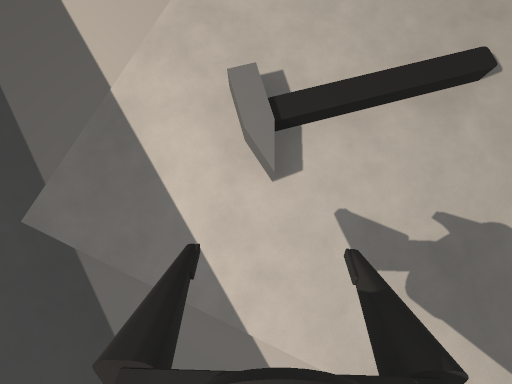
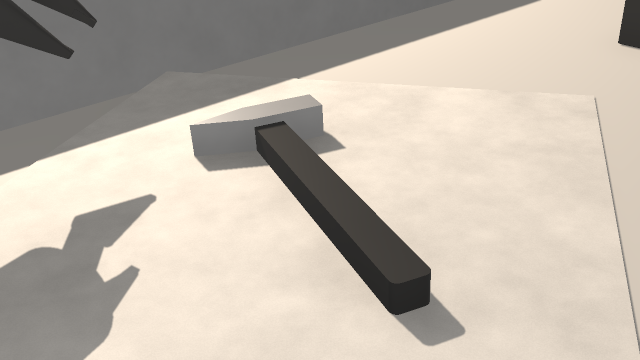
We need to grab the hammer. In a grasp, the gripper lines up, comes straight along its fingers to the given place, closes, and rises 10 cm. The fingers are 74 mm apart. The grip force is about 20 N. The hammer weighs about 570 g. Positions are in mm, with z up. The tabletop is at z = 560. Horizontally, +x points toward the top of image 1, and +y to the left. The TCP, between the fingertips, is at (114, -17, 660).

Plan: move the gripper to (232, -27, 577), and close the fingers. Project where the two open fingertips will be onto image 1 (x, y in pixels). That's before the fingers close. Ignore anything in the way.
(233, 121) and (314, 124)

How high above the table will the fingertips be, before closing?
17 mm

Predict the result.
It's held firmly, and lifts cleanly.
